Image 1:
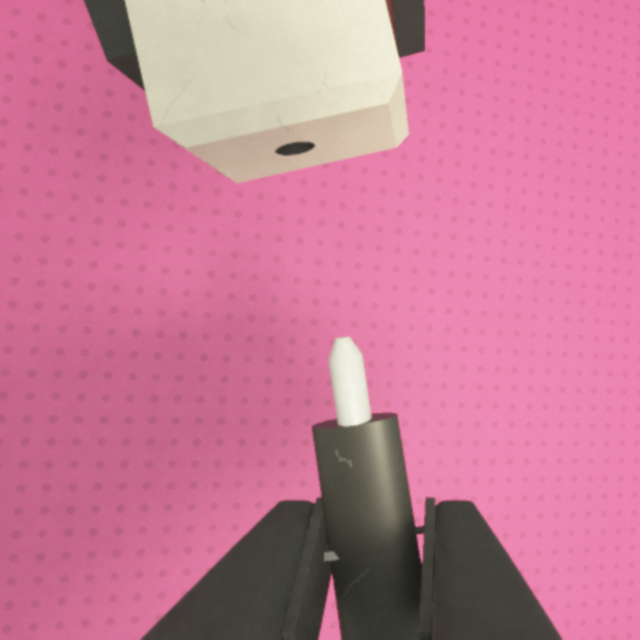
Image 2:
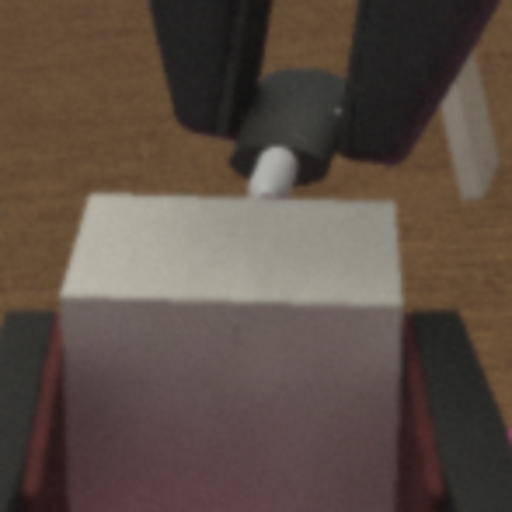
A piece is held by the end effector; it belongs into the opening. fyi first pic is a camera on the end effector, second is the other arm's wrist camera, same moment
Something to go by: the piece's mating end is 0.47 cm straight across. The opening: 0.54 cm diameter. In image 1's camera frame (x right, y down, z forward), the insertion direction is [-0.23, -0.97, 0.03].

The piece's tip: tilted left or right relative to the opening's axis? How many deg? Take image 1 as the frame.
4° right
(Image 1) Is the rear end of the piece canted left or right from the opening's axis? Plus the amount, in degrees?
4° left
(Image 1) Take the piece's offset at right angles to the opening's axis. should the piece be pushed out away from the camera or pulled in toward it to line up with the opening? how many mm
pulled in toward the camera, 3.6 mm
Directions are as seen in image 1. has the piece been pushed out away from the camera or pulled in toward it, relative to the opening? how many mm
pushed out away from the camera, 3.6 mm
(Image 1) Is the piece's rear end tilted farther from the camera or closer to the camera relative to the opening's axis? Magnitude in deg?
7° farther
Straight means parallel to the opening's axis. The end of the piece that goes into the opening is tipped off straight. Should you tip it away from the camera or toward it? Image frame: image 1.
away
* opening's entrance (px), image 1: (295, 148)
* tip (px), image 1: (342, 337)
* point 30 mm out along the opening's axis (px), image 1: (346, 367)
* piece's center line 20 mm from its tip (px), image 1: (363, 476)
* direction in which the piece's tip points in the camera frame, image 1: [-0.13, -0.99, -0.09]
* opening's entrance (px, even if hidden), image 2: (254, 291)
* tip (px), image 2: (265, 201)
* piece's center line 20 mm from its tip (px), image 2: (286, 144)
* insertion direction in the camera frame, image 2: [-0.06, 0.30, -0.95]
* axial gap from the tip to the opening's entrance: 26.1 mm
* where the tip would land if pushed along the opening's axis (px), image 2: (255, 324)
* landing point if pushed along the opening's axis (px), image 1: (300, 156)
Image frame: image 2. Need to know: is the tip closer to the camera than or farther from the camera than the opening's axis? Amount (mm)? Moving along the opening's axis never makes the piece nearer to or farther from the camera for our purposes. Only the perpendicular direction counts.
3.6 mm farther
